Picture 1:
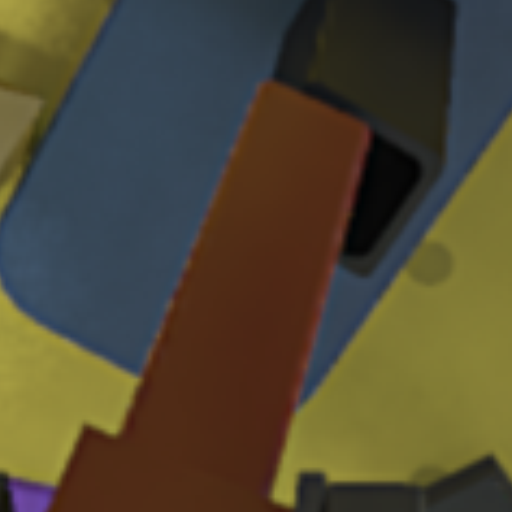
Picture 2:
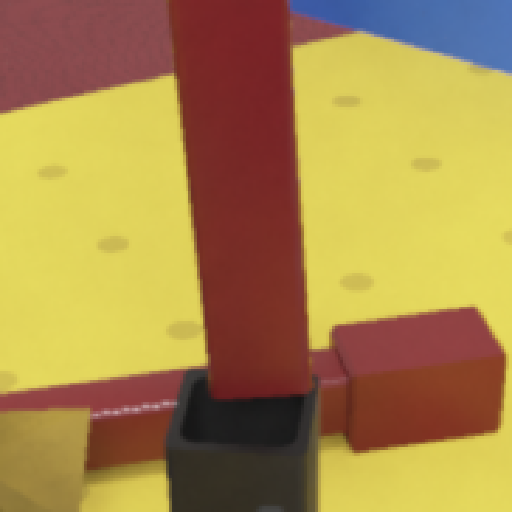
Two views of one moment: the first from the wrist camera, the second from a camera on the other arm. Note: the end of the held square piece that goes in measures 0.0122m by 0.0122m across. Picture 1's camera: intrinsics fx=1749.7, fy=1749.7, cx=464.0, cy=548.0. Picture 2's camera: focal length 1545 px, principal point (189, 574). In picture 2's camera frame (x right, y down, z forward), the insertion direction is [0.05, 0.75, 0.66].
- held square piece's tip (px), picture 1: (296, 152)
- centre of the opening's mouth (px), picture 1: (339, 183)
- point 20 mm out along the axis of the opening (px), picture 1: (323, 272)
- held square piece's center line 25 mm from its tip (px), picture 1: (255, 273)
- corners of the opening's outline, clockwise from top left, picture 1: (315, 95), (431, 165), (362, 265), (249, 200)
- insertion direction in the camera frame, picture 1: [0.02, -0.60, 0.80]
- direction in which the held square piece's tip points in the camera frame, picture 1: [0.08, -0.62, 0.78]
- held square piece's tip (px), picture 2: (261, 369)
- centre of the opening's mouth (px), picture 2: (243, 410)
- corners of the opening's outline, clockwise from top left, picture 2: (195, 374), (307, 380), (295, 448), (176, 441)
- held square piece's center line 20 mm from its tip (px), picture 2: (248, 218)
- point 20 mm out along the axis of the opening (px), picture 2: (238, 262)
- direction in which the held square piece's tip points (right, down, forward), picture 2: [0.10, 0.77, 0.63]
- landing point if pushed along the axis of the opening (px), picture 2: (261, 383)
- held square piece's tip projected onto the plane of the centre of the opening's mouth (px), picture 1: (298, 143)
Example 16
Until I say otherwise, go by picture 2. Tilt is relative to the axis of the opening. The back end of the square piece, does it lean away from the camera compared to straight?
Yes
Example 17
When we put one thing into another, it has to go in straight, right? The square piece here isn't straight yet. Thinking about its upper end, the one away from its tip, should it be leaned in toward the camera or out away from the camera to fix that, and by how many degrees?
In toward the camera, 2.0 degrees.
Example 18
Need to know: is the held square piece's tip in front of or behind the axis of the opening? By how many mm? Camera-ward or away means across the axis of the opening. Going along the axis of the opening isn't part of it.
6 mm behind
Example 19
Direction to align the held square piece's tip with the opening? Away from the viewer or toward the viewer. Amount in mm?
6 mm toward
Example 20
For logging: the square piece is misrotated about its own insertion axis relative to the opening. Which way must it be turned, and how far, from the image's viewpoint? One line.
clockwise 7.9 degrees
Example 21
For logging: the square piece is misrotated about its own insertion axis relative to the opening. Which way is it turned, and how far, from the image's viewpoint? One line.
counterclockwise 7.9 degrees
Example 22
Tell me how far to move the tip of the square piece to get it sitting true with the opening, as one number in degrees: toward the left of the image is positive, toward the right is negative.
3.1°
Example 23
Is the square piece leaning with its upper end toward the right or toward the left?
Its upper end is leaning toward the left.
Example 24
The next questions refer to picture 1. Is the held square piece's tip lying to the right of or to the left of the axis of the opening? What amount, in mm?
5 mm left
